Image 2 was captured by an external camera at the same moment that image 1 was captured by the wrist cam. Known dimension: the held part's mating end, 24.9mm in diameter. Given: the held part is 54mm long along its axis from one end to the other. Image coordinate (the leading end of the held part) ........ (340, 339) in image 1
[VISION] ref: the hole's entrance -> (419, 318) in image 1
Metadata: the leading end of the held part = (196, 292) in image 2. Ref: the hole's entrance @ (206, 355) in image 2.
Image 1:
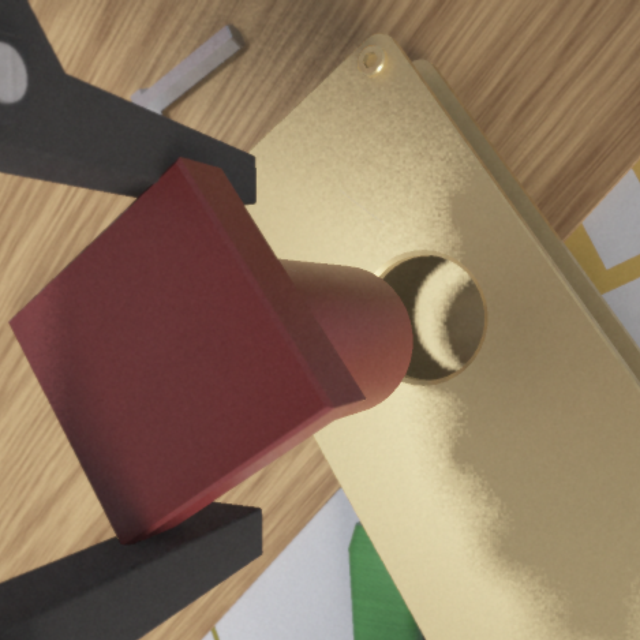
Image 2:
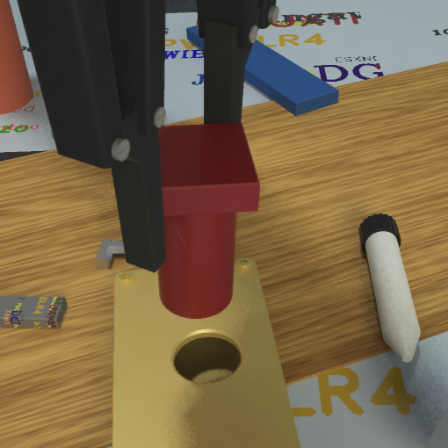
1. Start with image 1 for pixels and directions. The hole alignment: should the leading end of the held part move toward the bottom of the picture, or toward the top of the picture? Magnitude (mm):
3.2 mm up
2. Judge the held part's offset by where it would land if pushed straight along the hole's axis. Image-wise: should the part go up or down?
Up
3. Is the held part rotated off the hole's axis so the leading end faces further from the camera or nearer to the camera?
further
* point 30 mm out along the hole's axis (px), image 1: (352, 320)
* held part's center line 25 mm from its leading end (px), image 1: (271, 347)
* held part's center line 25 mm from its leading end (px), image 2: (195, 234)
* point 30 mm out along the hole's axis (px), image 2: (200, 296)
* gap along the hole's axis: 35.1 mm
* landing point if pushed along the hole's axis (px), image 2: (203, 361)
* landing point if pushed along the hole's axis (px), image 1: (421, 333)
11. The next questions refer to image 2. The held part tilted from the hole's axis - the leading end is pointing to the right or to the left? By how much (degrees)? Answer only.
4° left
